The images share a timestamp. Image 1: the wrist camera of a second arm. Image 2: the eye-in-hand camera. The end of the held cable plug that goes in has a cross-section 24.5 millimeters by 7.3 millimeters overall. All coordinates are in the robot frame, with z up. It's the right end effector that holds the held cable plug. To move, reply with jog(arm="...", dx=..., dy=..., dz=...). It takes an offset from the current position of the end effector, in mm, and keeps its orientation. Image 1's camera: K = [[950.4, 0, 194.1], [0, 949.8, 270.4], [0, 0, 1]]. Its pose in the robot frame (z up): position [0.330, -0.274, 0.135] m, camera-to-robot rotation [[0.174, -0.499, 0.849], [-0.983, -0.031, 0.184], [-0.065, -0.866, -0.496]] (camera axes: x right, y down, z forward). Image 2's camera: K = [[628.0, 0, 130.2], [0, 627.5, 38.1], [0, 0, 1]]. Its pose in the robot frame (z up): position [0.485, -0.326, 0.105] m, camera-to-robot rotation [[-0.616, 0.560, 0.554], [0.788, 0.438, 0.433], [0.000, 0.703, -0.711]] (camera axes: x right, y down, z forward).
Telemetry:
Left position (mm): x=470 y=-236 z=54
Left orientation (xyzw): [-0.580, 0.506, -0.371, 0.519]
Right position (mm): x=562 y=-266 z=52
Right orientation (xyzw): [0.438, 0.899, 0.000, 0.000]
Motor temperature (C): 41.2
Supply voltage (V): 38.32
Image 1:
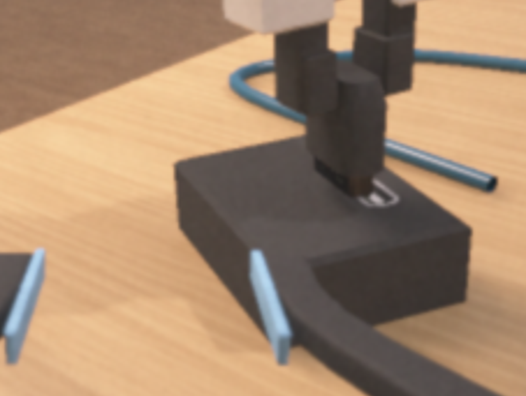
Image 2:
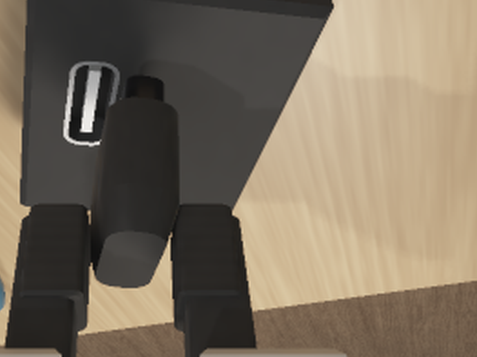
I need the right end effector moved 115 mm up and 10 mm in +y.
jog(arm="right", dx=0, dy=10, dz=115)
